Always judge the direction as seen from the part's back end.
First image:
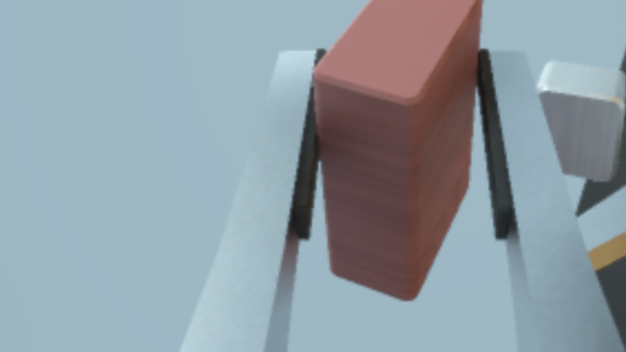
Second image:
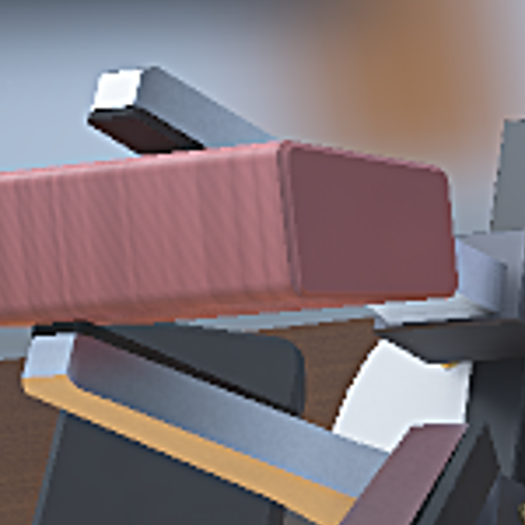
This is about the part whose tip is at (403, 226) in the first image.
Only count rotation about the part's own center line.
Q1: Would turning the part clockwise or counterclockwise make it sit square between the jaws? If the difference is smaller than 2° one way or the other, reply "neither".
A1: Counterclockwise
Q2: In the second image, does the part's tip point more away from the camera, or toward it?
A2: Toward
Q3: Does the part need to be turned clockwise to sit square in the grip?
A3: No
